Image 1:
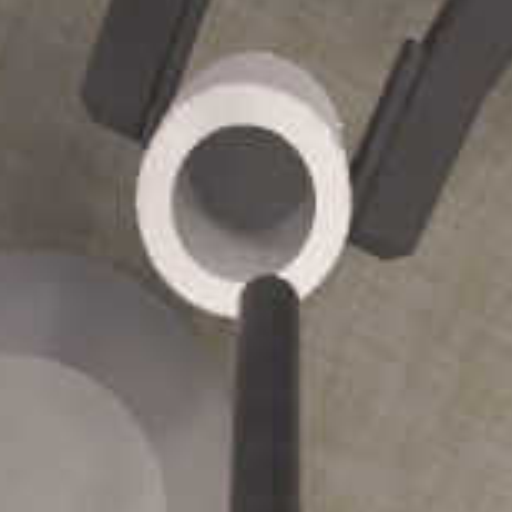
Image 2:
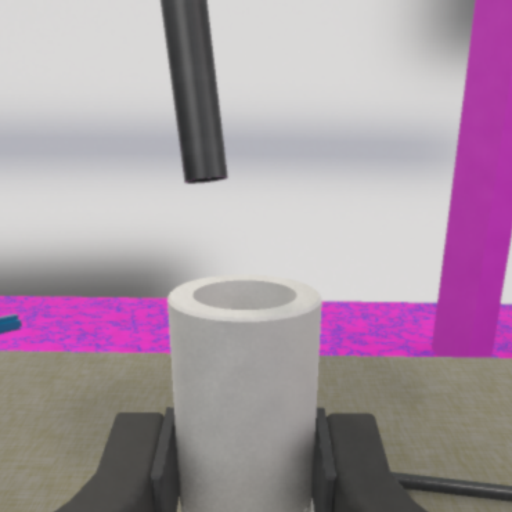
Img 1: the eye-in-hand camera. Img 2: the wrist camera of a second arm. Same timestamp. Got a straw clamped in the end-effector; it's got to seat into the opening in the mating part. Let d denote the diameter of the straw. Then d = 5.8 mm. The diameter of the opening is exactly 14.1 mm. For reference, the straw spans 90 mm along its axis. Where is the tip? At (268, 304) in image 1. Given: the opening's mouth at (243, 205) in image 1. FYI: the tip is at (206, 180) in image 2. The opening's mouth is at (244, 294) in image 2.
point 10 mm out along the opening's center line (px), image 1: (240, 223)
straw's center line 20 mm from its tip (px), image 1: (266, 419)
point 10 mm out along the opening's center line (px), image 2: (244, 216)
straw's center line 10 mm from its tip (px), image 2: (195, 95)
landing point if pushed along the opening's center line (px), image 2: (209, 284)
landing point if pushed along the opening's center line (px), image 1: (271, 276)
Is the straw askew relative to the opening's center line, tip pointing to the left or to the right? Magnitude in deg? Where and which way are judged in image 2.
6° right
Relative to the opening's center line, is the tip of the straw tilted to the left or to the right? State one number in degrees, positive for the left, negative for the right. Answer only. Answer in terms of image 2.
-6
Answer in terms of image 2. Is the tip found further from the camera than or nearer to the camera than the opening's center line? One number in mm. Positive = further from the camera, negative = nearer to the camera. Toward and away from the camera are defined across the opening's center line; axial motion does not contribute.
+5.0
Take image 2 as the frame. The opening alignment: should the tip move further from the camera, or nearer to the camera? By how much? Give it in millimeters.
5.0 mm nearer
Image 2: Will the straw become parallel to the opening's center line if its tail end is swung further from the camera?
no
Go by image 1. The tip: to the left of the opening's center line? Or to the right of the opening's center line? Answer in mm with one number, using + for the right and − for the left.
+2.8
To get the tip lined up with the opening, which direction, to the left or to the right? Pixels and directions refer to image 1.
left
